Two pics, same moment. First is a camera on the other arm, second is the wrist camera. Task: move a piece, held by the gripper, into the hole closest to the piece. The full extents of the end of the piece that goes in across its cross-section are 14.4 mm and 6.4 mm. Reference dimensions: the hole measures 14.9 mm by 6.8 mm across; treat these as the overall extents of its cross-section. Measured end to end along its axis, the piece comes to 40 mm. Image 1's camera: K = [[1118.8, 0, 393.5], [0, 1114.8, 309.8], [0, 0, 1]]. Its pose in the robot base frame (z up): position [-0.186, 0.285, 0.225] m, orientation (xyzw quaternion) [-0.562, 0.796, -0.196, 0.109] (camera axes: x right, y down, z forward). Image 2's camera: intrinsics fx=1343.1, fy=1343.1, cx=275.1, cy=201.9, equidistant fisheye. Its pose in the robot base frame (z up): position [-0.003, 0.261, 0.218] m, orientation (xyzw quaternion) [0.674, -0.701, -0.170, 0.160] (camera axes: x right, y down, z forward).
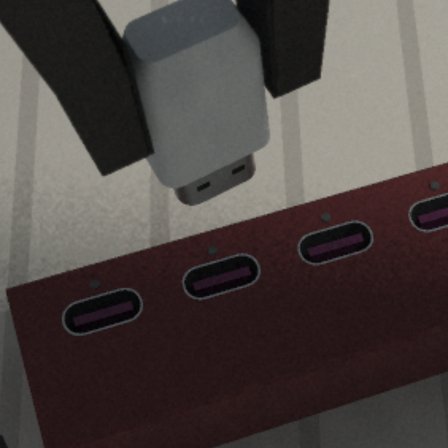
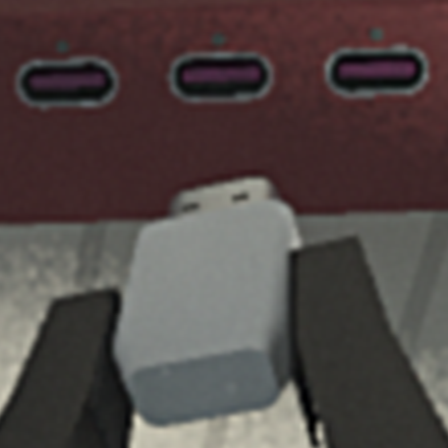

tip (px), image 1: x=215, y=179
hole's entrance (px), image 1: x=221, y=276
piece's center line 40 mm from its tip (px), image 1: x=182, y=25
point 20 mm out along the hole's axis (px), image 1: x=211, y=226
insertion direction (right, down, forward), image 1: [-0.05, 0.43, 0.90]
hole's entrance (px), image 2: x=220, y=76
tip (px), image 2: x=224, y=206
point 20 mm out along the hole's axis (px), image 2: x=214, y=129
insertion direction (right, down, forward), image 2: [0.00, -0.45, 0.89]
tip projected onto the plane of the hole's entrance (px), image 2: x=234, y=91
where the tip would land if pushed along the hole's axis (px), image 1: x=234, y=284
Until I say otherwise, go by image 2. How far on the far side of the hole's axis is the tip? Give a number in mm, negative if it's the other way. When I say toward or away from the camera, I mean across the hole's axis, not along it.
+2.2
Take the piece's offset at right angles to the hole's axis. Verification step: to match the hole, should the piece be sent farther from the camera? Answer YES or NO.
NO
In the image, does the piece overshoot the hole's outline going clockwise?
No.
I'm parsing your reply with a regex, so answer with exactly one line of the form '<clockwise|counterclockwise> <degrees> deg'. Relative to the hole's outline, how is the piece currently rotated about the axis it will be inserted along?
counterclockwise 11 deg
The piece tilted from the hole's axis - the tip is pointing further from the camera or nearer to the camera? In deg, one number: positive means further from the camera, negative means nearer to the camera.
-1
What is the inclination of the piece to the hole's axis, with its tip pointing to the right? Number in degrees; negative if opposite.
+1
